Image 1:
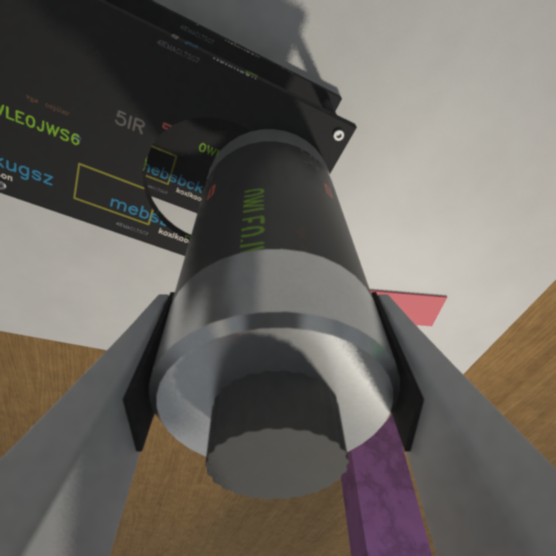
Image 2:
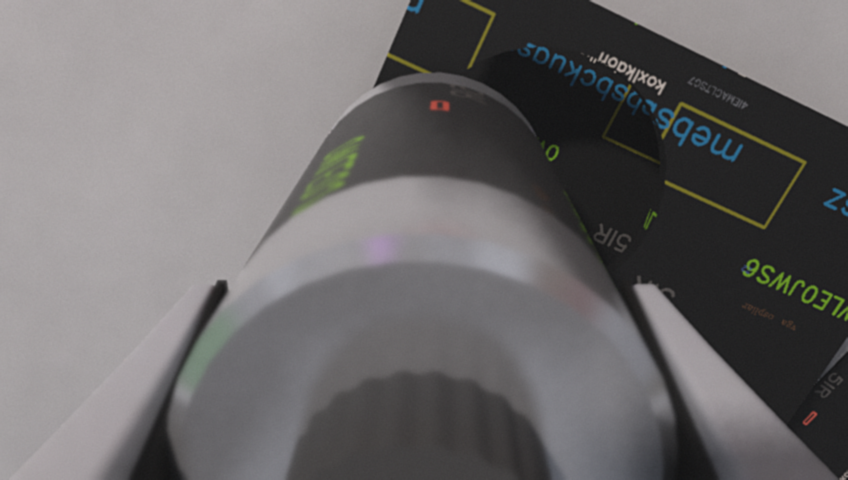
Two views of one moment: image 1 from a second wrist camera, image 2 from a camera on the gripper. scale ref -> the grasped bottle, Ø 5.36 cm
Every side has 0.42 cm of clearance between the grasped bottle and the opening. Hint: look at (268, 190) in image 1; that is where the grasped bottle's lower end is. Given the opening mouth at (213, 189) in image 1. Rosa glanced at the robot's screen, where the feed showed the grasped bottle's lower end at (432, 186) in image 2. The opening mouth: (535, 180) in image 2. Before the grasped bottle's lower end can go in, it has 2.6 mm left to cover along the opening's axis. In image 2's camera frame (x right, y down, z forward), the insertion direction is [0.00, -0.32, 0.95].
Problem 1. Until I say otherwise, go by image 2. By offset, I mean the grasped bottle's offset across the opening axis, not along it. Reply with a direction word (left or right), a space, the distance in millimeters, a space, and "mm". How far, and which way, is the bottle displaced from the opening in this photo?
left 24 mm

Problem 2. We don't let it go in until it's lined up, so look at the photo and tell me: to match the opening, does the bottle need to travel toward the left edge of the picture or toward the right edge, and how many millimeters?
Toward the right edge, 24 mm
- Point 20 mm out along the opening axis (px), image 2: (548, 203)
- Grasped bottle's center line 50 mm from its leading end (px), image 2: (428, 267)
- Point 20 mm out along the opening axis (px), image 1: (207, 211)

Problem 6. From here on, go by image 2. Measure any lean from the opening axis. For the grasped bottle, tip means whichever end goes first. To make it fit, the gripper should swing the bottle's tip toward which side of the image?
Left

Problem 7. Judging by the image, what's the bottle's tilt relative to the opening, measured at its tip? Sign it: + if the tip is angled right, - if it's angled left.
2°

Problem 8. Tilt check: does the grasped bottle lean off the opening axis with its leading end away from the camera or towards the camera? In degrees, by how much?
Towards, 1°
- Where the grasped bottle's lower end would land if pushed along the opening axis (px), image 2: (432, 183)
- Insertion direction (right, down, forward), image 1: [0.00, -0.62, 0.78]
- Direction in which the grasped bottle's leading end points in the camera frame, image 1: [-0.02, -0.60, 0.80]
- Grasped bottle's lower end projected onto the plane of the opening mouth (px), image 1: (269, 187)
